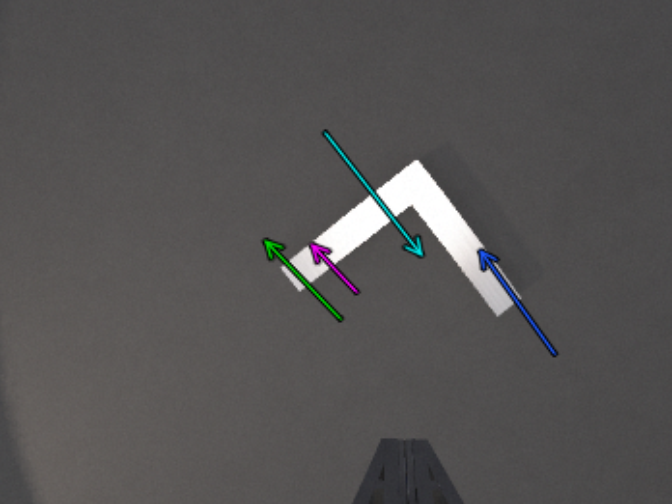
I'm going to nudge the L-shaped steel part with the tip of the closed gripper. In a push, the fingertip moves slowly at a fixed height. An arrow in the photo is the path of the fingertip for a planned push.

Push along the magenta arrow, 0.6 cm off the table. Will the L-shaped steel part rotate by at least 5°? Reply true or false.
true
